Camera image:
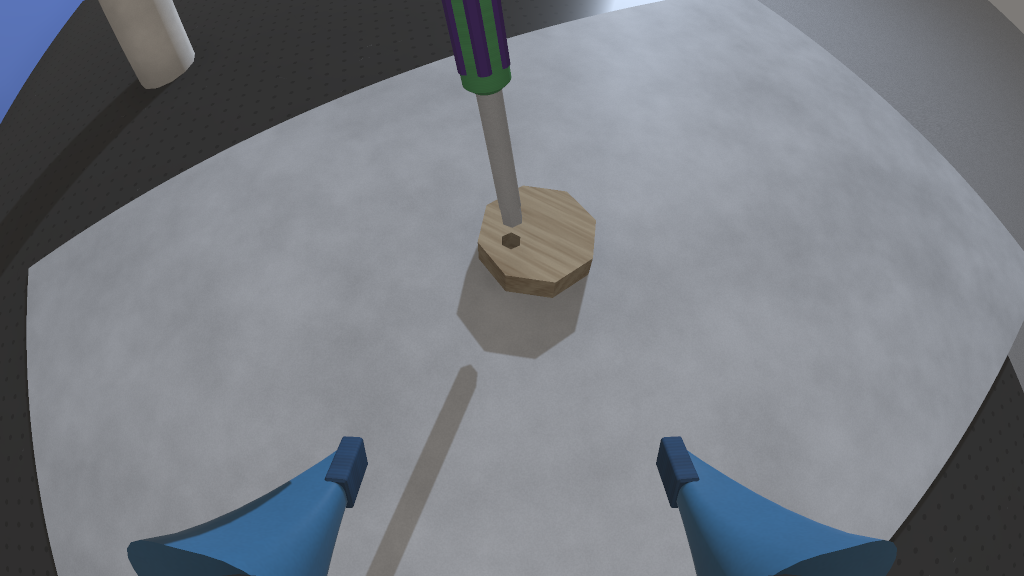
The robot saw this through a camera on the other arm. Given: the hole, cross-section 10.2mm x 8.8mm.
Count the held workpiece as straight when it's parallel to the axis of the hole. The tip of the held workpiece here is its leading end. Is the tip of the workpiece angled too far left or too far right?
Too far right

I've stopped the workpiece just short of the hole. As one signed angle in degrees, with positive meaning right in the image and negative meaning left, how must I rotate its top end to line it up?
8°

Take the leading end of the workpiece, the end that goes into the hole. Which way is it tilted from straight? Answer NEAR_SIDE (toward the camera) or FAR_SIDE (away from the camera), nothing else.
NEAR_SIDE
